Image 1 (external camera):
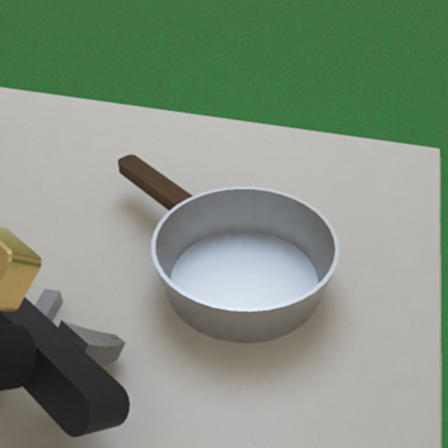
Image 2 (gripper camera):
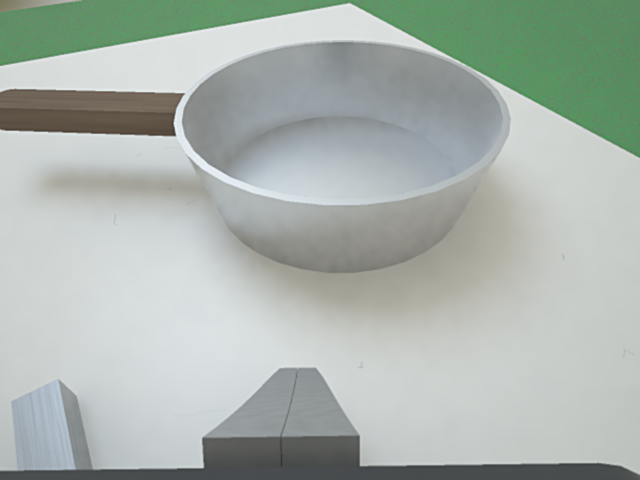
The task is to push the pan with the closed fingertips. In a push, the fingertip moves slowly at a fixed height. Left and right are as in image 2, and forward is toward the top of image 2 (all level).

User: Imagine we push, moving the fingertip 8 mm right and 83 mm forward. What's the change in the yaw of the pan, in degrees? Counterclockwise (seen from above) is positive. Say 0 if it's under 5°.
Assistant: 0
